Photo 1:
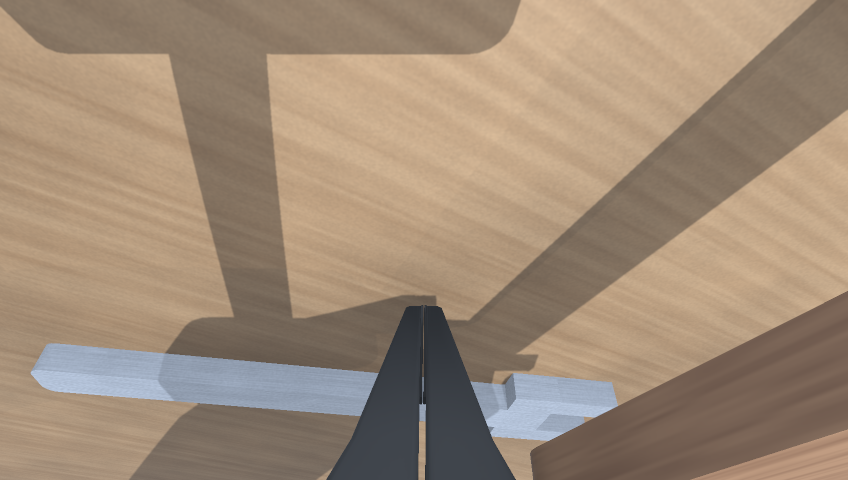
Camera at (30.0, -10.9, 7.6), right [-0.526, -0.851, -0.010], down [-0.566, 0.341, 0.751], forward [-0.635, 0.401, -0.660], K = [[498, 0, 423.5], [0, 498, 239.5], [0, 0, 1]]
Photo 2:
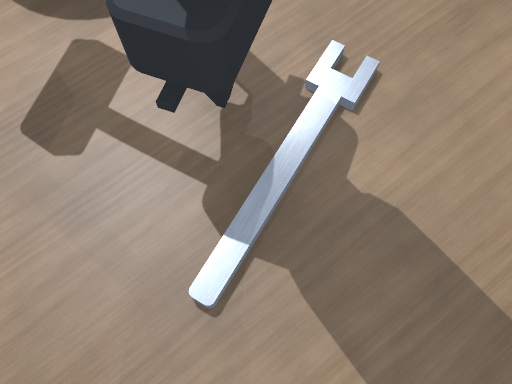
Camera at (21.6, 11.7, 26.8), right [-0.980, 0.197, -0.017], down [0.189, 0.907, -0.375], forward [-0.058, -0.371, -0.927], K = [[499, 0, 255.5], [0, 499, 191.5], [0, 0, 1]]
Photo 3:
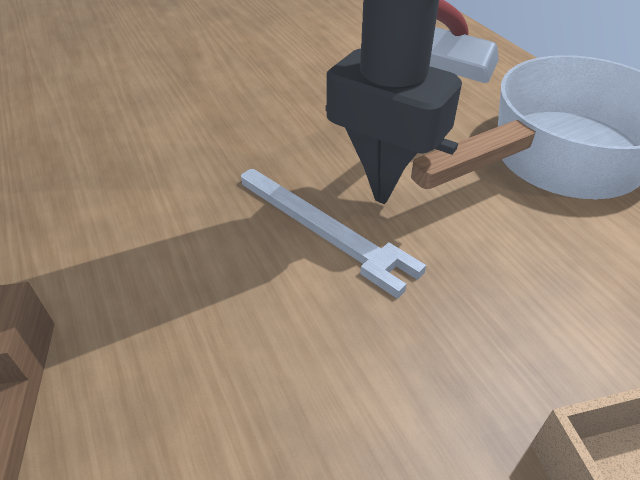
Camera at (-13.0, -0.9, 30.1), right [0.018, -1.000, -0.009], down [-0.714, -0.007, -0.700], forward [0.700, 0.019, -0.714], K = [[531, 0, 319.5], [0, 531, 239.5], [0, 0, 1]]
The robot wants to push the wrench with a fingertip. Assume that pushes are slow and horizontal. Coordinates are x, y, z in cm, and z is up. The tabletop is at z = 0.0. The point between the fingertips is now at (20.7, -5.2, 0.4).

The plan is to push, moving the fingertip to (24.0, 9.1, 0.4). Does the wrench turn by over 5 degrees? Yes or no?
Yes
